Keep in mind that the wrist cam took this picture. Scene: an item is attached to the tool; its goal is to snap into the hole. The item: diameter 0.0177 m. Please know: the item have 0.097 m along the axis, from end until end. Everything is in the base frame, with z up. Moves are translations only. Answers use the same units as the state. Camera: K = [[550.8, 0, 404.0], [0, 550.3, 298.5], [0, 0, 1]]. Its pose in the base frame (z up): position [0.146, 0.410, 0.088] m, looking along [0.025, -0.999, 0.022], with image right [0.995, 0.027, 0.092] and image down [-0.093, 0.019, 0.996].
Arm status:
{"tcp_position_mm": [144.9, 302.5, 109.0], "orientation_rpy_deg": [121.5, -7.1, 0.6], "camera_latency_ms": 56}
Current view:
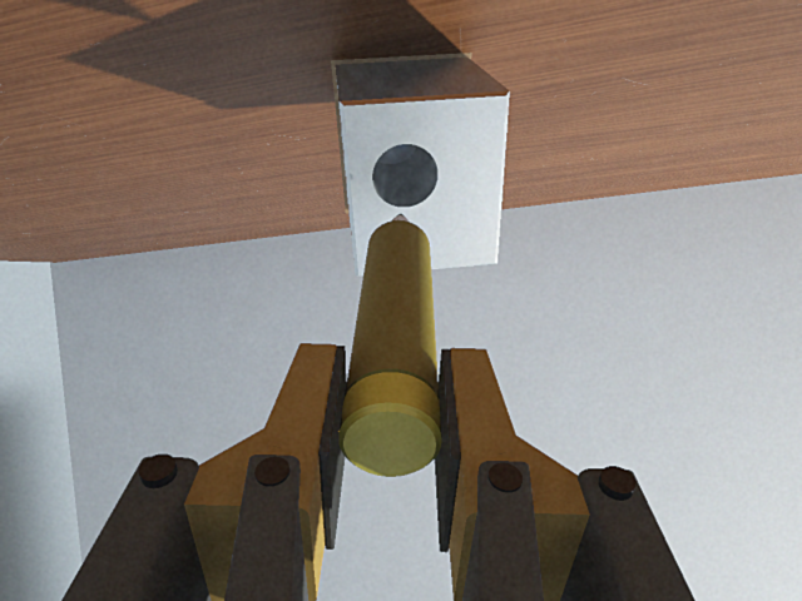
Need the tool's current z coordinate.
109.0 mm
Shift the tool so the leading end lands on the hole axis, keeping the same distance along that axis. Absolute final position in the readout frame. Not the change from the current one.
[148.0, 307.8, 100.4]
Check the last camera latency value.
56 ms
